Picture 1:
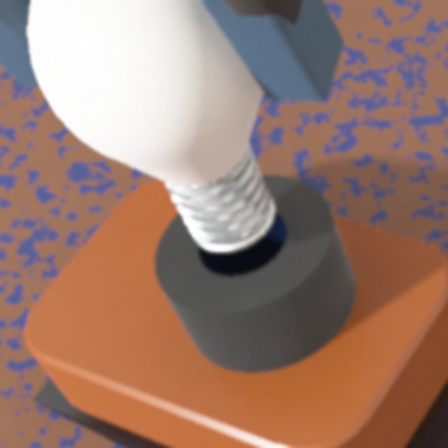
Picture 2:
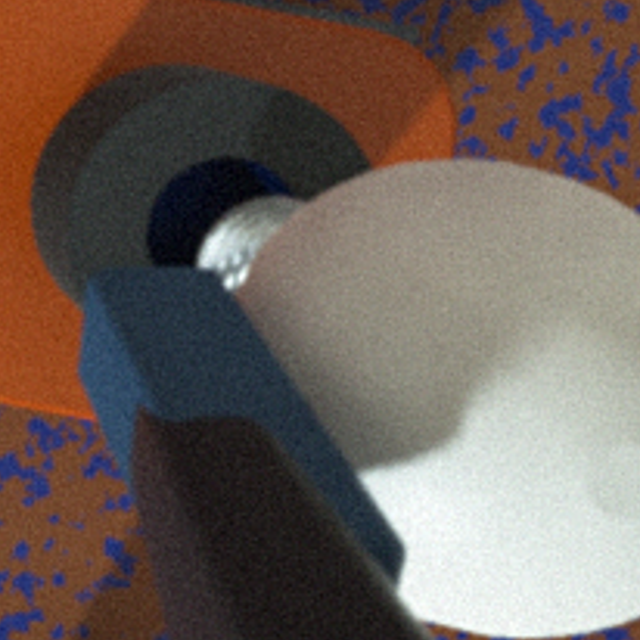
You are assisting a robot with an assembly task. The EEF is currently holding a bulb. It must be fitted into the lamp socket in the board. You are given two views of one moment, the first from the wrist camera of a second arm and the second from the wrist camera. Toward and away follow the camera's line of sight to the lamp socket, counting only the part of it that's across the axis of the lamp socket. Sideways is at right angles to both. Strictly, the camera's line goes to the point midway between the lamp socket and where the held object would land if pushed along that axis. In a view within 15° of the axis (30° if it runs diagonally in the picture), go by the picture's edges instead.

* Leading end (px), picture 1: x=234, y=221
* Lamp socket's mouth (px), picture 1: x=242, y=241
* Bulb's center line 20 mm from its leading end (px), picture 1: x=177, y=99
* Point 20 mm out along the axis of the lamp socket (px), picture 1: x=188, y=127
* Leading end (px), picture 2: x=270, y=268
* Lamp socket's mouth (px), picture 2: x=225, y=234
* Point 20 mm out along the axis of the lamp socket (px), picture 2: x=339, y=301
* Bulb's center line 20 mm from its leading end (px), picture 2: x=402, y=347
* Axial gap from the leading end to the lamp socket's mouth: 5.5 mm
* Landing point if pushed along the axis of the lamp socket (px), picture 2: x=242, y=251
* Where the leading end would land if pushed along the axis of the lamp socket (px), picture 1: x=247, y=250

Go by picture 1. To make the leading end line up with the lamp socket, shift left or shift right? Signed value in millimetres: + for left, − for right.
+0.1

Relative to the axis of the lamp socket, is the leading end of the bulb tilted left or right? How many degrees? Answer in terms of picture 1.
0.0°

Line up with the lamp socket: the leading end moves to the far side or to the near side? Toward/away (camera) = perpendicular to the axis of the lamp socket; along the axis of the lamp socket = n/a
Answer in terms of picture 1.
Far side
